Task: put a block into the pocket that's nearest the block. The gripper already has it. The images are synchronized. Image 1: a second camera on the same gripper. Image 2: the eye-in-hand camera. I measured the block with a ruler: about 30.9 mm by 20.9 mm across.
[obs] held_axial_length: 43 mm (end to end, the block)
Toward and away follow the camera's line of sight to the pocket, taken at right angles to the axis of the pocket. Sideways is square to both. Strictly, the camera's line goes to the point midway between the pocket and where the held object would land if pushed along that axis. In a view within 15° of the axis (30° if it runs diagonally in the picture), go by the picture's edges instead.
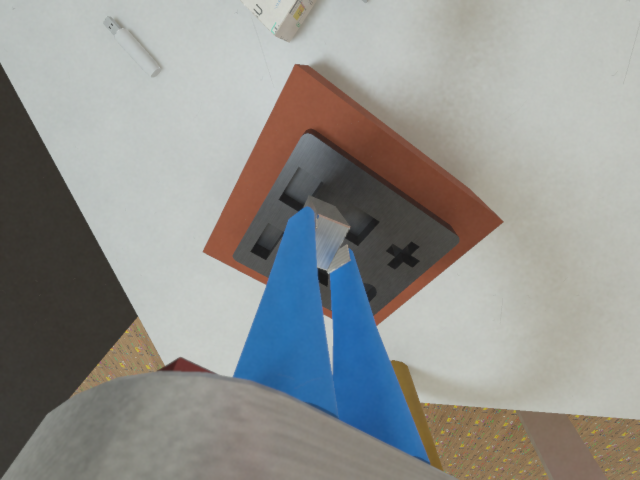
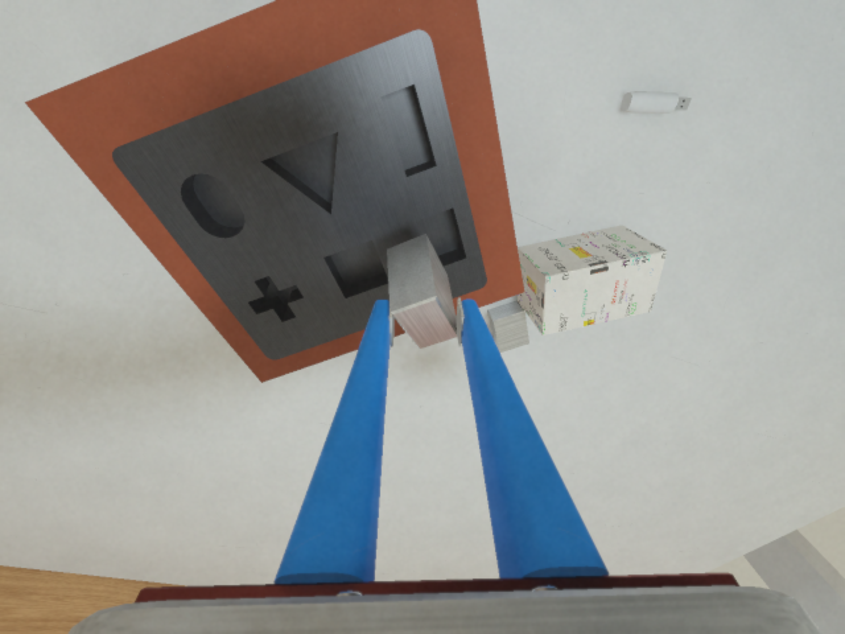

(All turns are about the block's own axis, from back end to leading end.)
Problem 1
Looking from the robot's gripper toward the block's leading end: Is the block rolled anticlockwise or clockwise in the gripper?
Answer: anticlockwise
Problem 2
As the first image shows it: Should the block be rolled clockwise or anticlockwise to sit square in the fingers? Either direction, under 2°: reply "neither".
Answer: clockwise
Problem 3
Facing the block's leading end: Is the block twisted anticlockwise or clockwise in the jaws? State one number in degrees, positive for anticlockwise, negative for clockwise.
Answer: -24
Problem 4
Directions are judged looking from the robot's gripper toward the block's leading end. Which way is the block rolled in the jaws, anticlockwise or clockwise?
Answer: anticlockwise
